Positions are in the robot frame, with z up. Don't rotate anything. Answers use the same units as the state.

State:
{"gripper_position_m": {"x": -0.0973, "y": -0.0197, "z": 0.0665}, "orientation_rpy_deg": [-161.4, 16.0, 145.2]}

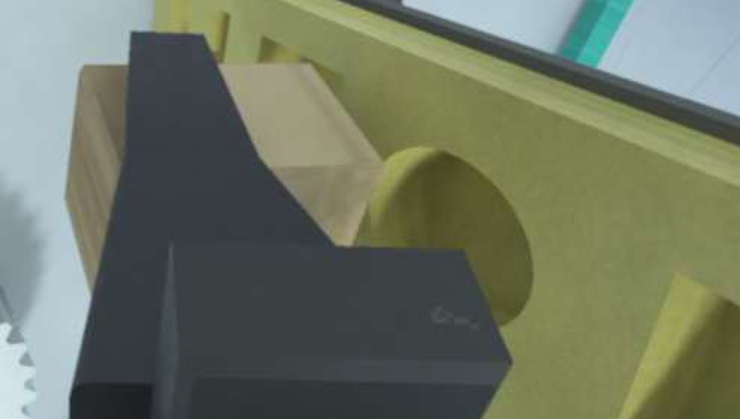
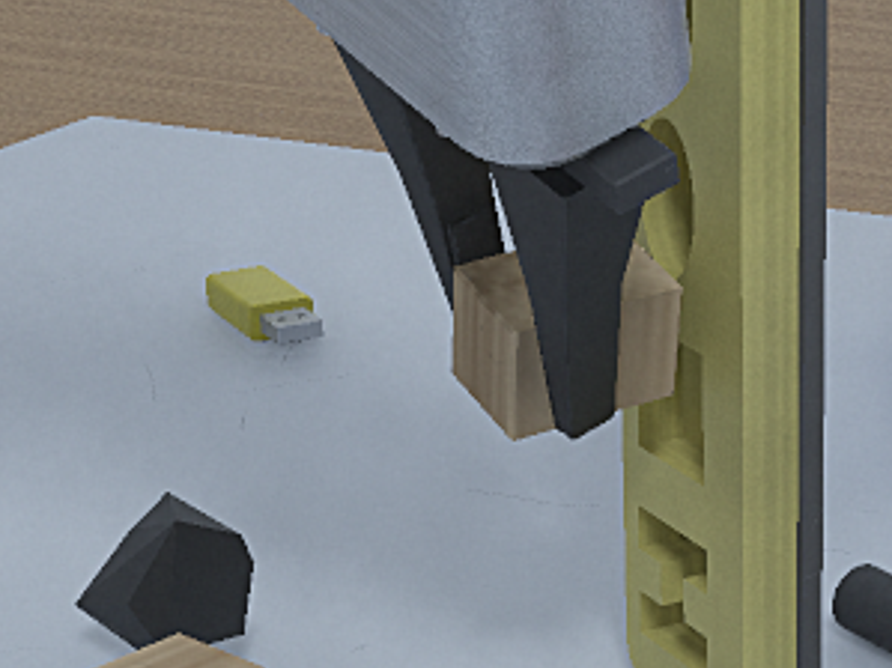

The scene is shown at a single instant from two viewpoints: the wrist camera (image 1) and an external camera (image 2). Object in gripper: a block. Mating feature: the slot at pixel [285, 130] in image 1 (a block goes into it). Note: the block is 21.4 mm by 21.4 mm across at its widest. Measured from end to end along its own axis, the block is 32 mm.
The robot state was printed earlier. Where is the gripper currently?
{"x": -0.0973, "y": -0.0197, "z": 0.0665}
